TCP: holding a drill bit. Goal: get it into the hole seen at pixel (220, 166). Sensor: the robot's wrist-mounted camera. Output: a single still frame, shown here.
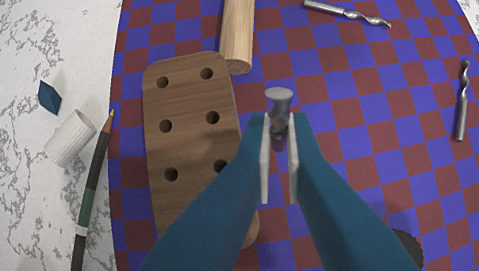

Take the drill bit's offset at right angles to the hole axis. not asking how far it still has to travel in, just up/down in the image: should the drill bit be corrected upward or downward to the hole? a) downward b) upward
a
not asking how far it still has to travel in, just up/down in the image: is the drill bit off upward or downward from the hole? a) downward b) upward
b
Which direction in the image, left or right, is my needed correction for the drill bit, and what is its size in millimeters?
Left, 24.8 mm
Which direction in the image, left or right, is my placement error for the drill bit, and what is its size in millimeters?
Right, 24.8 mm
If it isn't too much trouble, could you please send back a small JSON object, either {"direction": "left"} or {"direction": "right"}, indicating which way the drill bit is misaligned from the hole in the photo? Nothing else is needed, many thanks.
{"direction": "right"}
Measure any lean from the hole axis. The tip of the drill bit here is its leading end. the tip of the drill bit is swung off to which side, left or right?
right
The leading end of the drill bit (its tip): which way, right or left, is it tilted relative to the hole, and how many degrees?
Right, 2°
